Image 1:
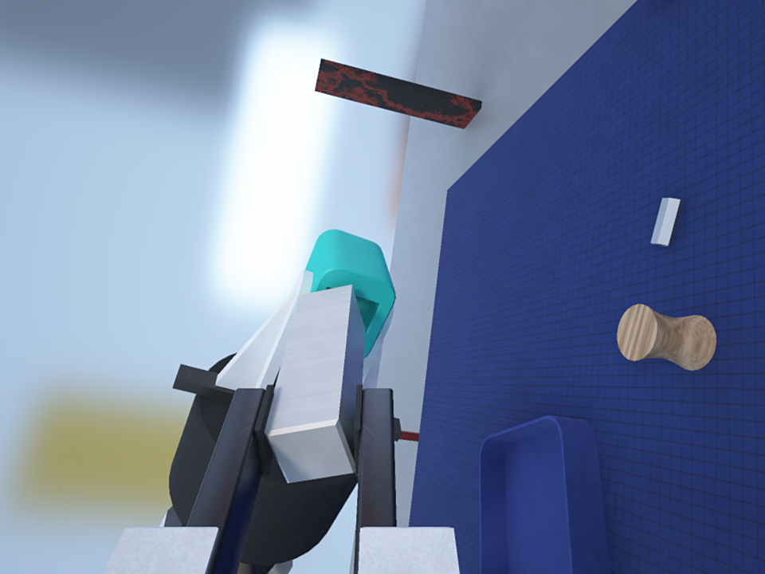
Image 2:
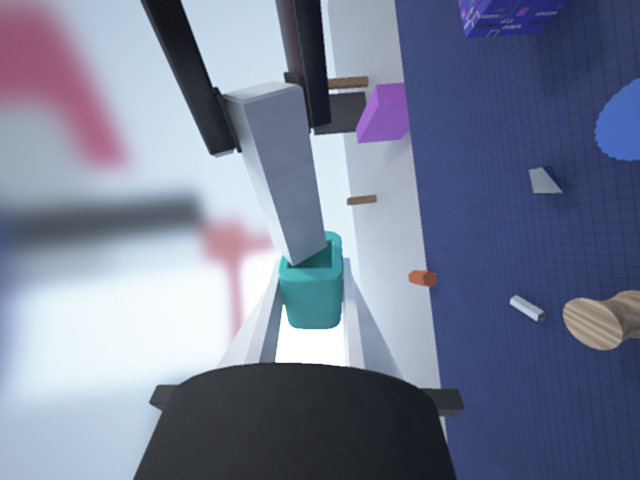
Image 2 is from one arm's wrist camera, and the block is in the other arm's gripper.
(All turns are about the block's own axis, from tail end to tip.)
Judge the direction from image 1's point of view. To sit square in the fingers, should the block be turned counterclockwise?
No
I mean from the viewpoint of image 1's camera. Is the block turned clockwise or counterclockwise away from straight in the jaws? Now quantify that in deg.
Counterclockwise, 13°
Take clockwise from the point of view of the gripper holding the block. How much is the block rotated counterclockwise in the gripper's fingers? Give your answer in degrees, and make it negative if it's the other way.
13
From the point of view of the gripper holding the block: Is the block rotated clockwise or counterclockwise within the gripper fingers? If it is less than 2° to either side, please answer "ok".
Counterclockwise
